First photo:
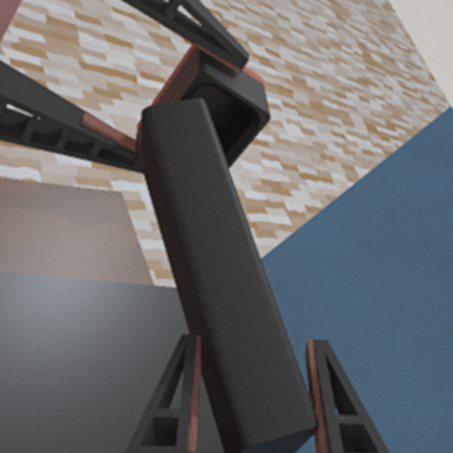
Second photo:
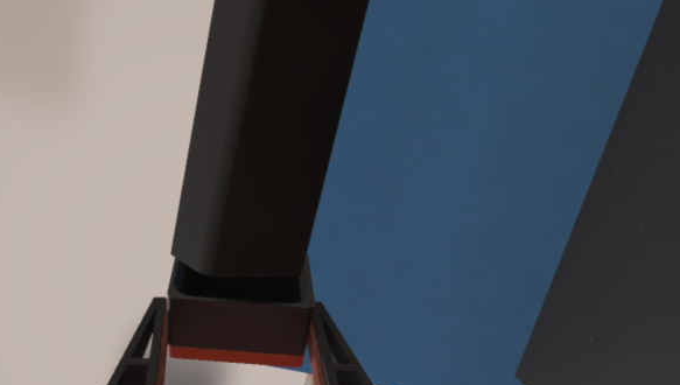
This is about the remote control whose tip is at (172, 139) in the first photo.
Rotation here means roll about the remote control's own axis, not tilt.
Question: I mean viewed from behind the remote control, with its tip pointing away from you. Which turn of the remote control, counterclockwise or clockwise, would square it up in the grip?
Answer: counterclockwise
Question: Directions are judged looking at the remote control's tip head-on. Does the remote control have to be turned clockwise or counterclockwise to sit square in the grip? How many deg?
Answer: 4° clockwise
